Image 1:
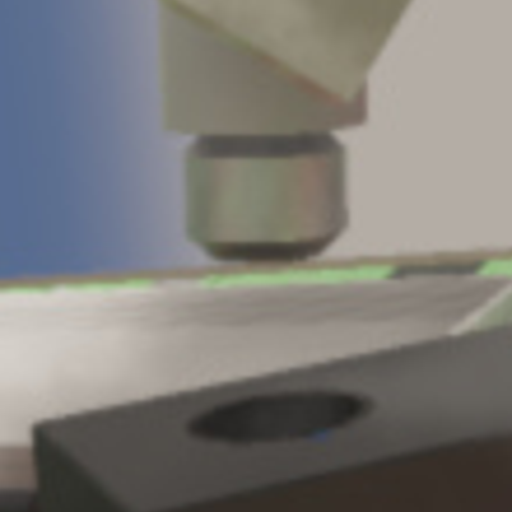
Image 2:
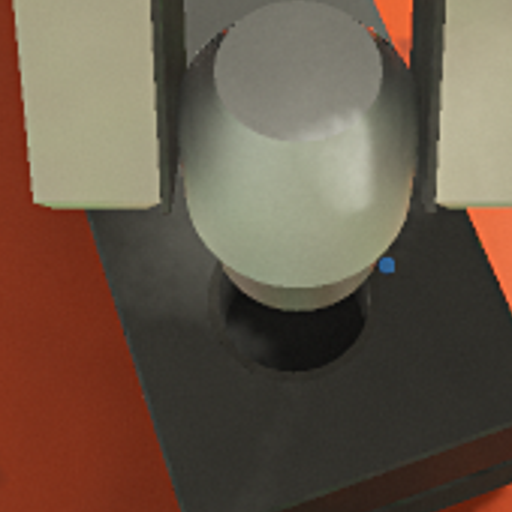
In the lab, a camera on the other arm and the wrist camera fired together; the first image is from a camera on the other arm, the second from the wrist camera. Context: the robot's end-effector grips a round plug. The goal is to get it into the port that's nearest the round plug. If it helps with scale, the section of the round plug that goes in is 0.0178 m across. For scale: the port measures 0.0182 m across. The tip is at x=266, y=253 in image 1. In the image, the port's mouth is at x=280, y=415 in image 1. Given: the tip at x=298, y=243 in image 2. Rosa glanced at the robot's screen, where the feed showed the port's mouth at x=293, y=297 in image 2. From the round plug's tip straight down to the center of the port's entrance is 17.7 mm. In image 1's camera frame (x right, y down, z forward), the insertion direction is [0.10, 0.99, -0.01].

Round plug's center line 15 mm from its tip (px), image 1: x=264, y=115
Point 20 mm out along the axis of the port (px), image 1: x=262, y=231
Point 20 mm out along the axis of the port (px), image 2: x=292, y=238
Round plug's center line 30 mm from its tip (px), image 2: x=298, y=103
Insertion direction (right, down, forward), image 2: [0.01, 0.43, 0.90]
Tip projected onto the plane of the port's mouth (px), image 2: x=298, y=295
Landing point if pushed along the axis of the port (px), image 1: x=283, y=416
